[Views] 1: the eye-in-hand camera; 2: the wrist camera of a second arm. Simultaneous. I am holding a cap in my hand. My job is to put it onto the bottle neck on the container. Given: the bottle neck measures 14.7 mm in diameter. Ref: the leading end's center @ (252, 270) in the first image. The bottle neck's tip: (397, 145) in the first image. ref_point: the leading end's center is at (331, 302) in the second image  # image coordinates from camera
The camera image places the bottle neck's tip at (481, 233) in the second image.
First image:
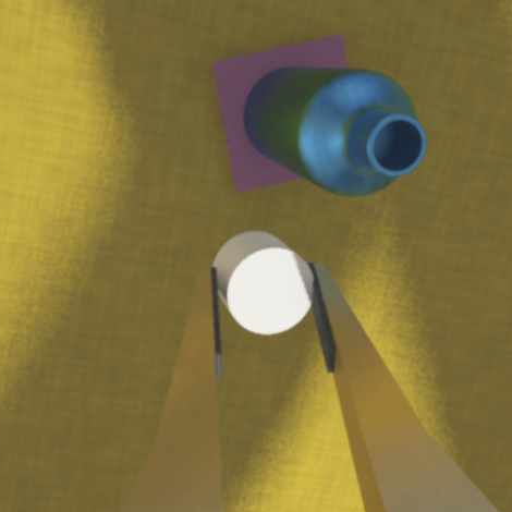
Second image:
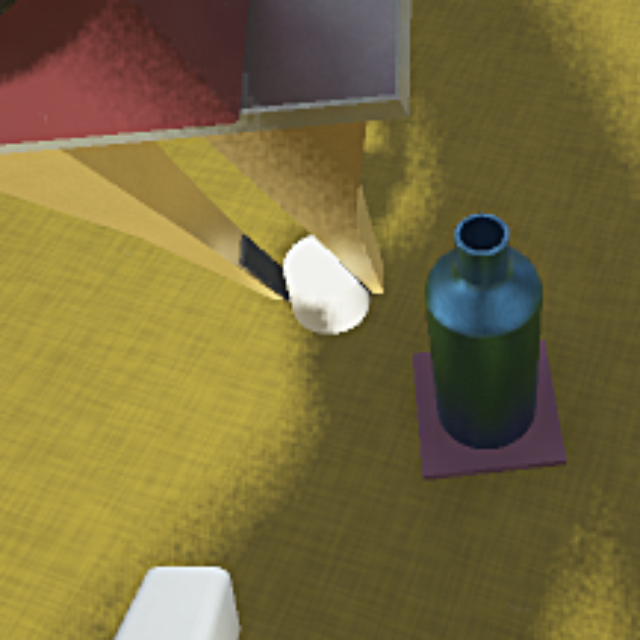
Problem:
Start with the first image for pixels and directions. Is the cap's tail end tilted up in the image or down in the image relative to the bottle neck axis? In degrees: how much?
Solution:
0°
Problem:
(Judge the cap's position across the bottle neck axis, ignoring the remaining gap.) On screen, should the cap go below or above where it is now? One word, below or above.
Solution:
above
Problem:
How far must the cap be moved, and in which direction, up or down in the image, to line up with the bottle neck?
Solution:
28 mm up
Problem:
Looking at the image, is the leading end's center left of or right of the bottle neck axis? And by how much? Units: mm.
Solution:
35 mm left
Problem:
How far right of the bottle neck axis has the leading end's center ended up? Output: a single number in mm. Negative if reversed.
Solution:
-35
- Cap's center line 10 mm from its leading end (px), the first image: (264, 283)
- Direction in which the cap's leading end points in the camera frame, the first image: [-0.19, -0.27, 0.94]
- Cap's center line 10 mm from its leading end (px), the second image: (327, 278)
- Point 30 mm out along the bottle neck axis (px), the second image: (479, 155)
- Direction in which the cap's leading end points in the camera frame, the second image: [-0.02, 0.59, 0.80]
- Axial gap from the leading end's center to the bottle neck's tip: 4 mm
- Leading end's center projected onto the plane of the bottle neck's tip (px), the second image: (333, 310)
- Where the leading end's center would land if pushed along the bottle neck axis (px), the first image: (248, 266)
